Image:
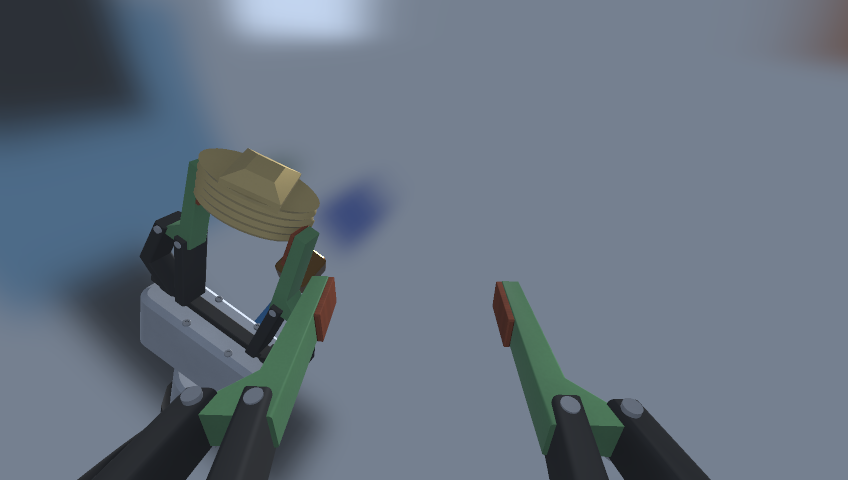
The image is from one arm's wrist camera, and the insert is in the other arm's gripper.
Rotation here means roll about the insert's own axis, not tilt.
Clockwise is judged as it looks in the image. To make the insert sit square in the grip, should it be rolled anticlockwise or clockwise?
Clockwise
